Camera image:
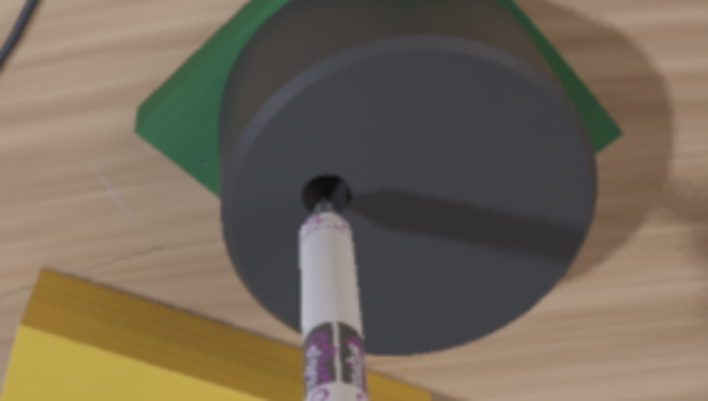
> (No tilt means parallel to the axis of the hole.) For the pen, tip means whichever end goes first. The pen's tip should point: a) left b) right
a
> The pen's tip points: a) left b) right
b
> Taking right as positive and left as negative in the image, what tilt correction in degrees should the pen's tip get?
-3°
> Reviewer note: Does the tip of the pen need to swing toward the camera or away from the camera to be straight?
The tip needs to swing 7° toward the camera.
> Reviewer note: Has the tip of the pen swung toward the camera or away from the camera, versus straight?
The tip has swung 7° away from the camera.
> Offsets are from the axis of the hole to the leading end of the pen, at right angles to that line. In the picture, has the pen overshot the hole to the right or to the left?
It has overshot to the left.
